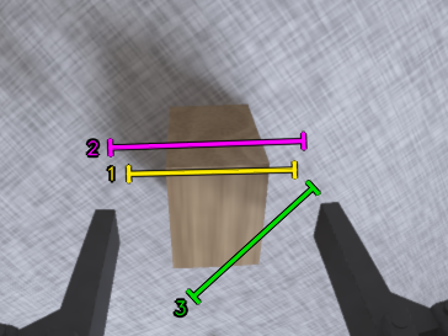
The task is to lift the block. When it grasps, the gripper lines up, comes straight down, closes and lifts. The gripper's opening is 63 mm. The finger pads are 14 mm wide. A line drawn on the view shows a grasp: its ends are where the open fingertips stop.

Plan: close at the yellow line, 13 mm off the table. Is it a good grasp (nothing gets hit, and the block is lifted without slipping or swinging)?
Yes
